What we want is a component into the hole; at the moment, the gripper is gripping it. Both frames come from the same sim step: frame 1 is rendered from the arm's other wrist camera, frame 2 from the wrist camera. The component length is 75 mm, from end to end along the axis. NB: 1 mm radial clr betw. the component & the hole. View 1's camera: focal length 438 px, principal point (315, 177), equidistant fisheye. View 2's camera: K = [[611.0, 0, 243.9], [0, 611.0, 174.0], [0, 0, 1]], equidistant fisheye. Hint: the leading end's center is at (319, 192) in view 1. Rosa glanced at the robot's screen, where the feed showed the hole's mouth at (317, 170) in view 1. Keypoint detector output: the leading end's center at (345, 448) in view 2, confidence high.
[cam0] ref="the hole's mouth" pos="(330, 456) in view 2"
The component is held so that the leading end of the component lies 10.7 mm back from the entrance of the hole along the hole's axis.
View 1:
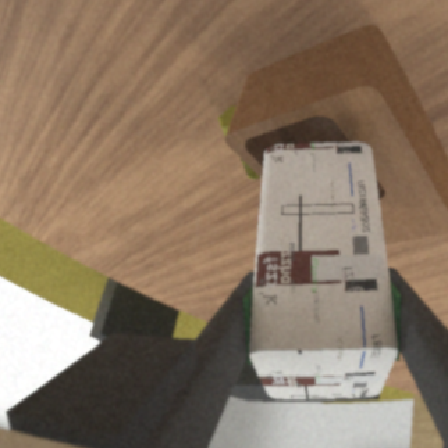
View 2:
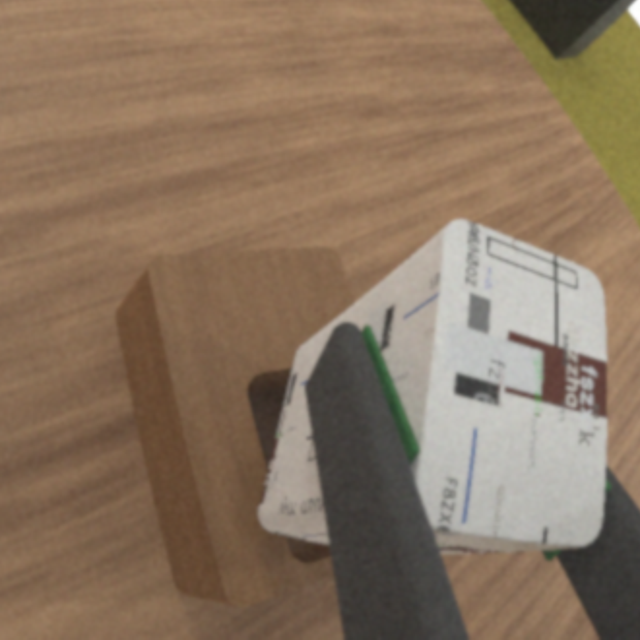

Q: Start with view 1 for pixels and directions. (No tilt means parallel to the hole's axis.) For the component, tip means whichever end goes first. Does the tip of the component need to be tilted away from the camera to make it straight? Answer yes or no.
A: no

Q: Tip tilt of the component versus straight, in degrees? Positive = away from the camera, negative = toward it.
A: +5.8°
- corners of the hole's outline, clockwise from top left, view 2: (242, 376), (358, 355), (409, 524), (294, 569)
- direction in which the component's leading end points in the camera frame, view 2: [-0.27, 0.52, 0.81]

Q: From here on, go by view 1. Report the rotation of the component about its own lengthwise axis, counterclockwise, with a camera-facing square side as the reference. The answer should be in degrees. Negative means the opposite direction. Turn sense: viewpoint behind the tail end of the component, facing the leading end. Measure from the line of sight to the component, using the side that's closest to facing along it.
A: 0.0
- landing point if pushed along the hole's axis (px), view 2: (324, 454)
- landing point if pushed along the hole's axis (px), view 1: (322, 171)

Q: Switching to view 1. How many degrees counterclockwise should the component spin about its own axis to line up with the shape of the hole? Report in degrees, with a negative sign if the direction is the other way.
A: 29.1
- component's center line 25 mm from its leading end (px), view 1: (320, 244)
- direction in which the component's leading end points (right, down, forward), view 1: [-0.01, -0.74, 0.68]
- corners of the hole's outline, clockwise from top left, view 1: (238, 142), (327, 111), (390, 197), (310, 214)
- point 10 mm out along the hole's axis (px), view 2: (349, 450)
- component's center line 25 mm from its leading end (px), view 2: (389, 433)
